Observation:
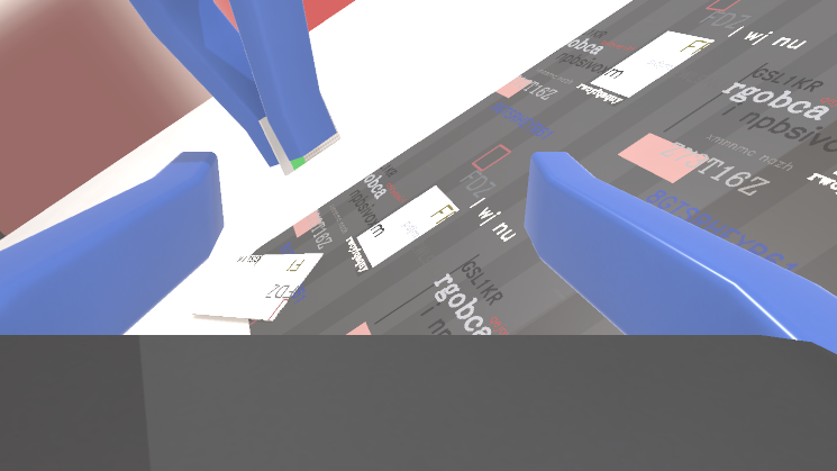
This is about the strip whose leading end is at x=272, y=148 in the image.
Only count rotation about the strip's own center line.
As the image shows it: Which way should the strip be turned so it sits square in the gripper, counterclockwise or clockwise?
counterclockwise
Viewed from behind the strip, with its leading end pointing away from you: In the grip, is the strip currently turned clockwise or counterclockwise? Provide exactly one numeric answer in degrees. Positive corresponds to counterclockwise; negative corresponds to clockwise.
+5.2
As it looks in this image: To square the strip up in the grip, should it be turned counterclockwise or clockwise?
counterclockwise
